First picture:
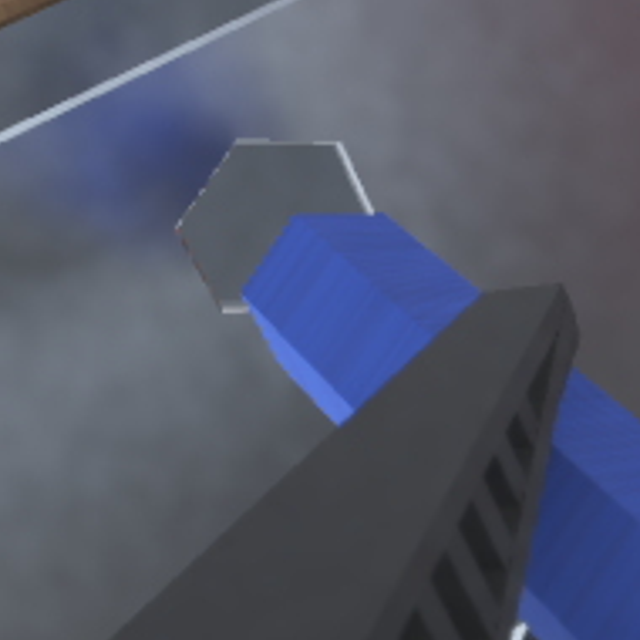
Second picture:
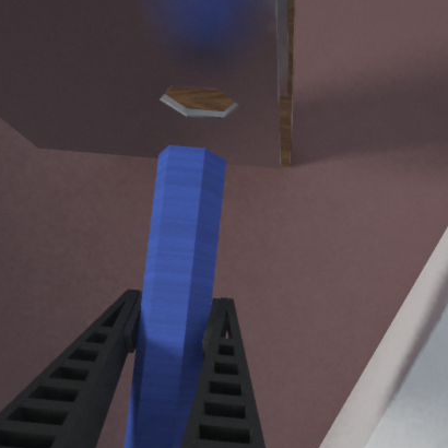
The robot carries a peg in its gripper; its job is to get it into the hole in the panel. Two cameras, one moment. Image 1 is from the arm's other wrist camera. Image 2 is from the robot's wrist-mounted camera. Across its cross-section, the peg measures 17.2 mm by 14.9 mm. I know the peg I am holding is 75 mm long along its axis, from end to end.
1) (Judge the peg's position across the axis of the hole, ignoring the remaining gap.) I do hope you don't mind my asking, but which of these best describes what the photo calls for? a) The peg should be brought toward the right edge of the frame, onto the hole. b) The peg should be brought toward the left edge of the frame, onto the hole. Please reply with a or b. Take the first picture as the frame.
a
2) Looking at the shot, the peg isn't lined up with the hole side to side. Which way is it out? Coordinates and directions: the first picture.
Left
